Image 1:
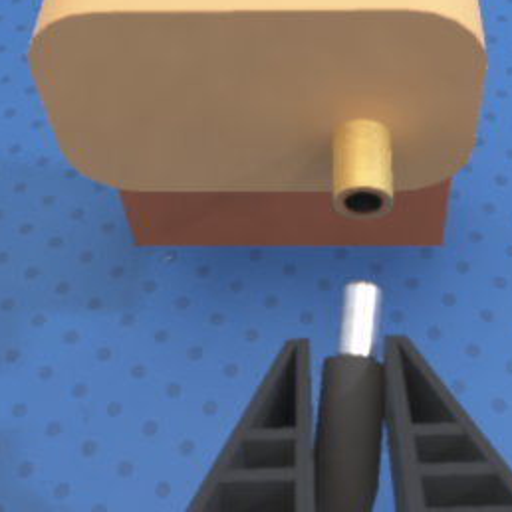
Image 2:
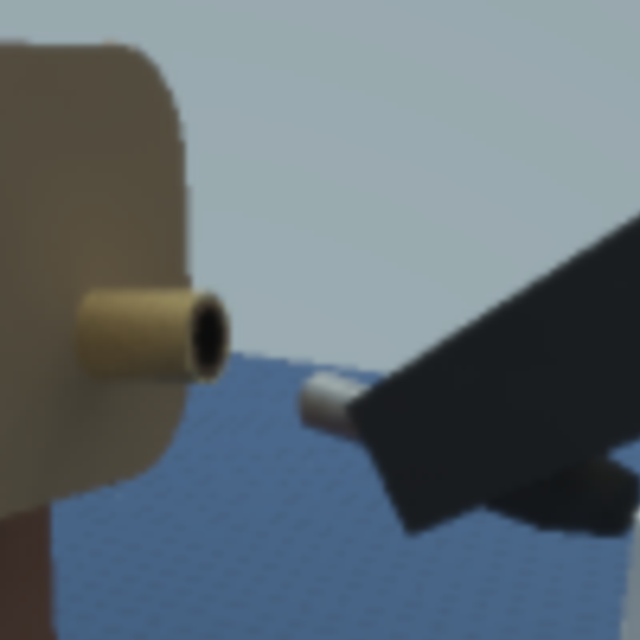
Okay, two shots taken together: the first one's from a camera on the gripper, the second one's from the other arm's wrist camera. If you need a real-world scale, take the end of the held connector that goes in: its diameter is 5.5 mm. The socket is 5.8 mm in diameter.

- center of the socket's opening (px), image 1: [363, 202]
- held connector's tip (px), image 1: [363, 284]
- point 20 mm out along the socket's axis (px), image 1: [366, 330]
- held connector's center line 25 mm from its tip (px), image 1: [344, 474]
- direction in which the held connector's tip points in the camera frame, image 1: [0.12, -0.85, 0.51]
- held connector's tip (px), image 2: [309, 397]
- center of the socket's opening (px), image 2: [208, 338]
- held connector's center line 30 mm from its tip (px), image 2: [594, 494]
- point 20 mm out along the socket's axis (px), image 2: [403, 346]
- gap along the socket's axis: 10.5 mm
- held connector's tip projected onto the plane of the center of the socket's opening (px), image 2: [209, 392]
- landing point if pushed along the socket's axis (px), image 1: [362, 221]

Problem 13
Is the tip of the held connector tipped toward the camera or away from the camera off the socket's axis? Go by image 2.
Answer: away

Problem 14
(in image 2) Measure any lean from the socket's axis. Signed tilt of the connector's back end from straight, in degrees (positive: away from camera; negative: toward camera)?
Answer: -5°

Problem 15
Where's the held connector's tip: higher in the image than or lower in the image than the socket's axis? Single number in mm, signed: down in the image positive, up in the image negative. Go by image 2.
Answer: 5.1

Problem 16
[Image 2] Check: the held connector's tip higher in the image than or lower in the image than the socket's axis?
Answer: lower

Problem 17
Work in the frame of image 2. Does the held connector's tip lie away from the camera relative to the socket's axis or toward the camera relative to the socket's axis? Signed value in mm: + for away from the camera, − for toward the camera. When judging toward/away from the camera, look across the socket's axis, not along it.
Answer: 0.6
